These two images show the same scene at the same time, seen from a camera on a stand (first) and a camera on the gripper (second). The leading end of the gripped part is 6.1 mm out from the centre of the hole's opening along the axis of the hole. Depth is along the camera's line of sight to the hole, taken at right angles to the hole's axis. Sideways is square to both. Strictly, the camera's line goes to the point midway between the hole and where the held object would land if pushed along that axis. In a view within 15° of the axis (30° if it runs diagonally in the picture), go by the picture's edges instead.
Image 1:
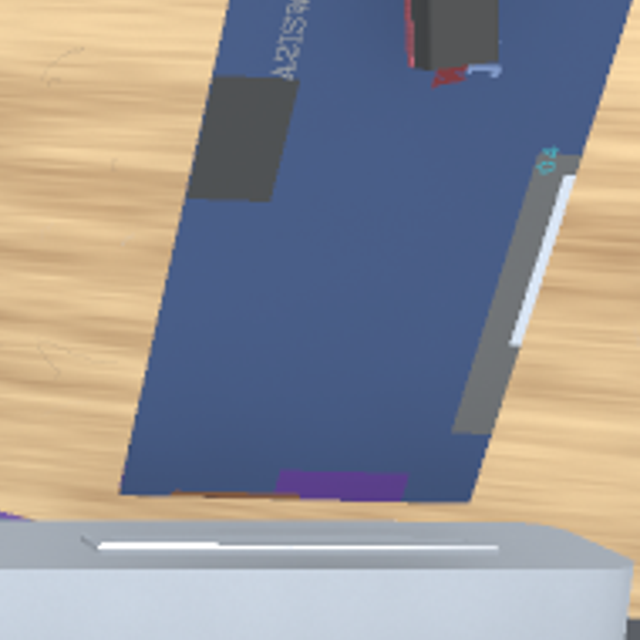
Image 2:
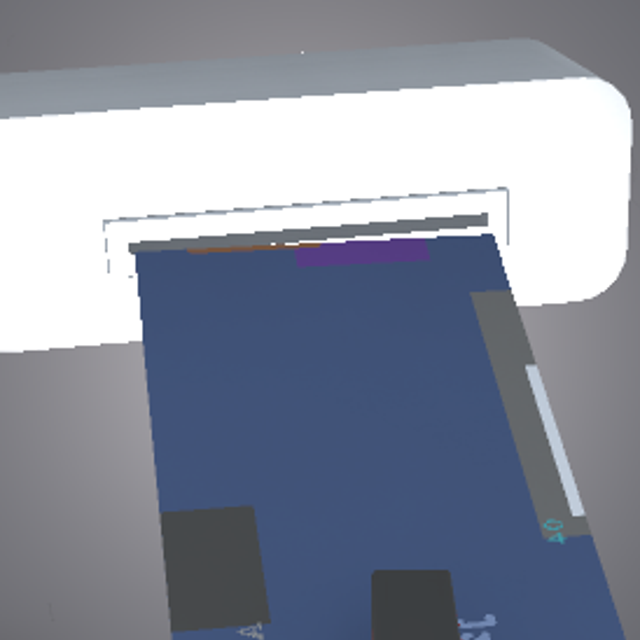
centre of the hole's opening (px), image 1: [291, 539]
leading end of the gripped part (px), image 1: [294, 498]
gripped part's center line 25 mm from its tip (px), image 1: [334, 356]
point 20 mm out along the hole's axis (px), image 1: [303, 406]
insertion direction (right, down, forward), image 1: [-0.04, 0.96, 0.26]
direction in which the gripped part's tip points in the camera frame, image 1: [-0.09, 0.77, 0.63]
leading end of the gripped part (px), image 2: [316, 243]
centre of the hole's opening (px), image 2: [310, 234]
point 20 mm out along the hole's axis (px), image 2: [329, 273]
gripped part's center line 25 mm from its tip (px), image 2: [342, 362]
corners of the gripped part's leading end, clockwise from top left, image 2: [143, 250], [484, 233], [483, 237], [143, 255]
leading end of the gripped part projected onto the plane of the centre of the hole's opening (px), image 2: [311, 232]
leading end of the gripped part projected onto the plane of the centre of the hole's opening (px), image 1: [291, 538]
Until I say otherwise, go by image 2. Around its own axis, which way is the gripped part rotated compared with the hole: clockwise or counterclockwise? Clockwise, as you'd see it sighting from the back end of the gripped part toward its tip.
clockwise
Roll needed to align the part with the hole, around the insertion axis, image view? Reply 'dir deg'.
ccw 2
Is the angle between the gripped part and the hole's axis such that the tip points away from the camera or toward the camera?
toward
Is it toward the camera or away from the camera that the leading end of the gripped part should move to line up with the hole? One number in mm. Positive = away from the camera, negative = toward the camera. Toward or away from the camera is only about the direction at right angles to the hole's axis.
0.2
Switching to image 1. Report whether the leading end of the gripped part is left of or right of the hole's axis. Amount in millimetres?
0.0 mm
